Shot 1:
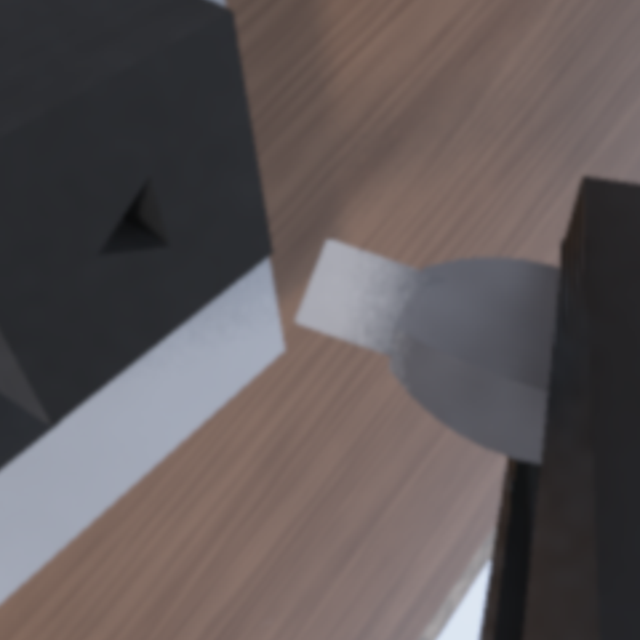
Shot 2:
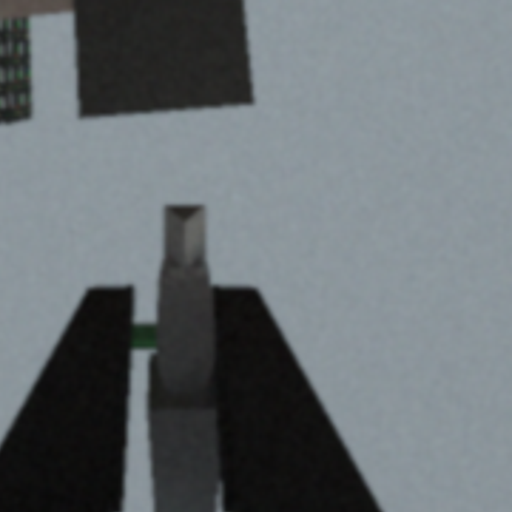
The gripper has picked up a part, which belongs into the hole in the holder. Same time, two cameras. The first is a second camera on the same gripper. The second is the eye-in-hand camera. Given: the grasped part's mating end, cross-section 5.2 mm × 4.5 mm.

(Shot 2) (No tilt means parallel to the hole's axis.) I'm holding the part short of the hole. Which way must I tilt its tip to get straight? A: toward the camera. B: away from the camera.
B
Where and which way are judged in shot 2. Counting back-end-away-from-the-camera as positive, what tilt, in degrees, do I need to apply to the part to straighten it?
-16 degrees
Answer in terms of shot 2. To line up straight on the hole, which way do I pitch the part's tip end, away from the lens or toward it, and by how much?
Away from the lens, 16°
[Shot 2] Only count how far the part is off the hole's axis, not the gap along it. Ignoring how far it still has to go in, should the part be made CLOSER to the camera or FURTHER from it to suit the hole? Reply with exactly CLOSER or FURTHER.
CLOSER
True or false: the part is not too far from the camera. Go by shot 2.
False
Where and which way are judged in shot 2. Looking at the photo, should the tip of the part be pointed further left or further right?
It should be pointed further left.
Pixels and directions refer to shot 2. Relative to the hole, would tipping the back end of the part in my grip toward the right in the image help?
Yes
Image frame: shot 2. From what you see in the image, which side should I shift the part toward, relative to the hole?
The left
